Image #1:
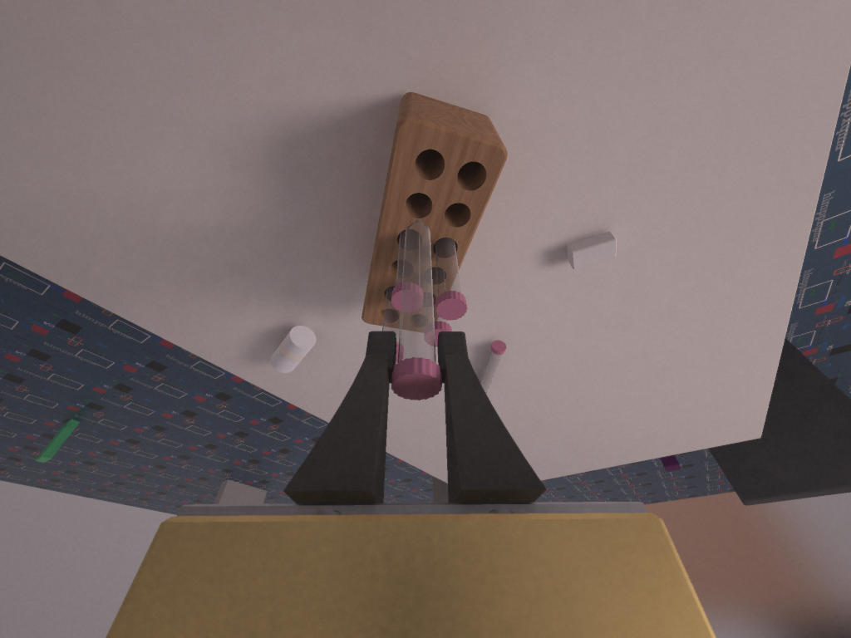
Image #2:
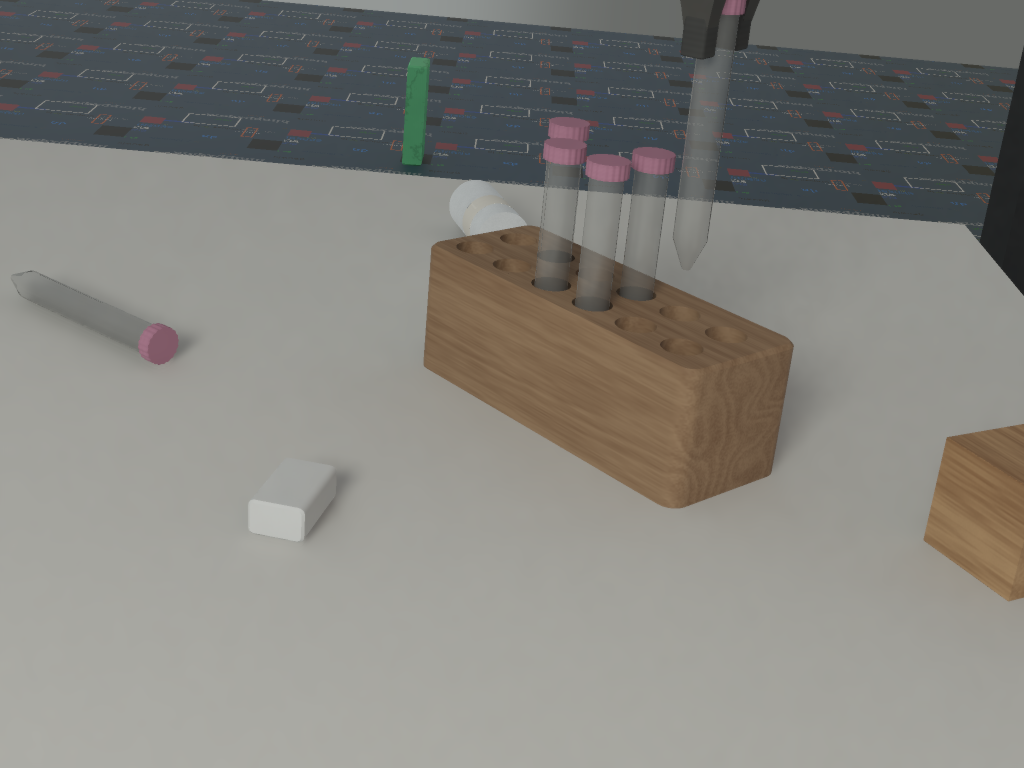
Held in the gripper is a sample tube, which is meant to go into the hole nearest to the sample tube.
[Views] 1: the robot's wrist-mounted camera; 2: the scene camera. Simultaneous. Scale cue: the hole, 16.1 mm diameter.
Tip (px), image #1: [417, 222]
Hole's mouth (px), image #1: [418, 206]
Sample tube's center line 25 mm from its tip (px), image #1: [417, 248]
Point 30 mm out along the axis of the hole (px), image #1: [418, 233]
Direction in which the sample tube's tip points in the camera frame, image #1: [-0.01, -0.72, 0.70]
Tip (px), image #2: [685, 268]
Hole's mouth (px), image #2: [679, 313]
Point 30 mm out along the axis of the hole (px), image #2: [690, 240]
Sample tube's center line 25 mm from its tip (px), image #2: [694, 206]
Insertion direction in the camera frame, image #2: [-0.08, 0.91, 0.40]
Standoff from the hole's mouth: 18.1 mm
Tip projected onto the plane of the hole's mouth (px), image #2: [679, 312]
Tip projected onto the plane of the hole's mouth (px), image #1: [417, 206]
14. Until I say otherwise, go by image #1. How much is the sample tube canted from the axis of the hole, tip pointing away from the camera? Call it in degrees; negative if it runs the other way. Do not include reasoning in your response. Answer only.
0
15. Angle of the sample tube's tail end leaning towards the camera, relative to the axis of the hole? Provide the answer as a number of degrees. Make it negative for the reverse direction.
0
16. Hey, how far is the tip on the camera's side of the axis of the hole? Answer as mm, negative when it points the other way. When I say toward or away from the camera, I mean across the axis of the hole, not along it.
-0.5
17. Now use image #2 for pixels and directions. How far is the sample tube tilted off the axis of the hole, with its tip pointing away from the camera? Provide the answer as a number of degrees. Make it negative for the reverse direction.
0
